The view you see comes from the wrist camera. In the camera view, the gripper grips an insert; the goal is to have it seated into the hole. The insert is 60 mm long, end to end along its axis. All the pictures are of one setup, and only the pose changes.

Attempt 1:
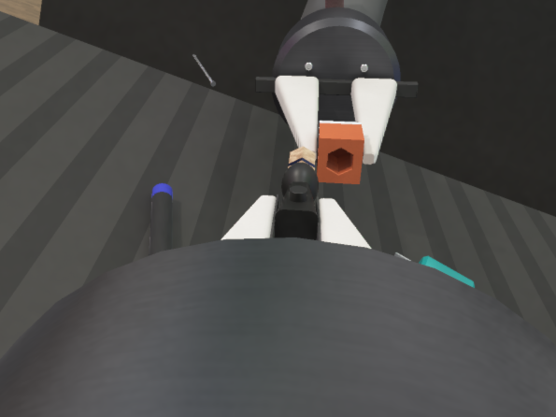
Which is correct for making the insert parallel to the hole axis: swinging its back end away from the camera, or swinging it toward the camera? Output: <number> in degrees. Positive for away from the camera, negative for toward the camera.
0
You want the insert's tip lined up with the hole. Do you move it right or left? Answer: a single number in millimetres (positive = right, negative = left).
15
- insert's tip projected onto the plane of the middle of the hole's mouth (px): (303, 143)

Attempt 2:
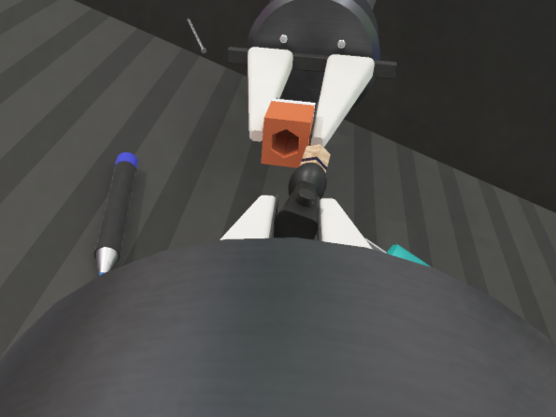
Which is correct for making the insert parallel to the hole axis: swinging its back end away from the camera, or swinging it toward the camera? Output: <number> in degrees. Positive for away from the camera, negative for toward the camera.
0
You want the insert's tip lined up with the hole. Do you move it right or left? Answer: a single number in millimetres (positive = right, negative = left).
-13
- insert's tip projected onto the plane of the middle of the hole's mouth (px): (317, 150)

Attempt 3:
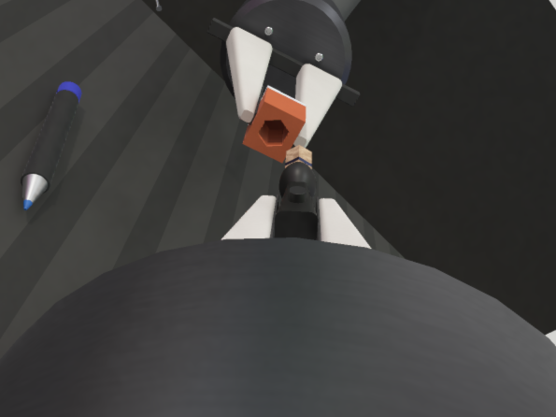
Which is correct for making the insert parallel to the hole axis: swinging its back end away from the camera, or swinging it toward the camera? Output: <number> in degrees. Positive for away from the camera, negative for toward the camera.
0
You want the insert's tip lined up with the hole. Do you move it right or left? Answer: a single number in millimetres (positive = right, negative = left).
-11
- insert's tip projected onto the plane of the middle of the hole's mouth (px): (299, 148)

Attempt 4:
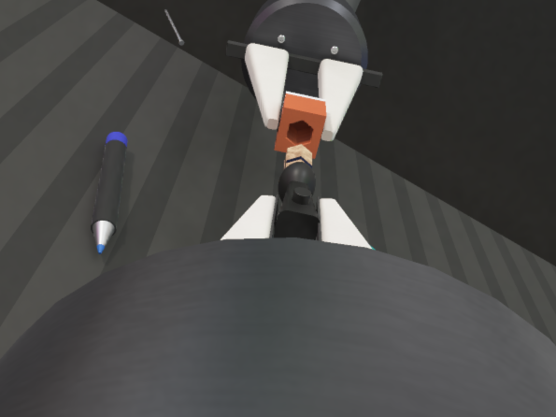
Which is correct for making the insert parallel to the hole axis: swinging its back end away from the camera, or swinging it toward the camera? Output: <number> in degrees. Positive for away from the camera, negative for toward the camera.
0
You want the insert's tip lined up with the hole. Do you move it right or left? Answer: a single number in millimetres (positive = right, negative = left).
0
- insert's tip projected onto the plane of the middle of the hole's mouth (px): (299, 133)
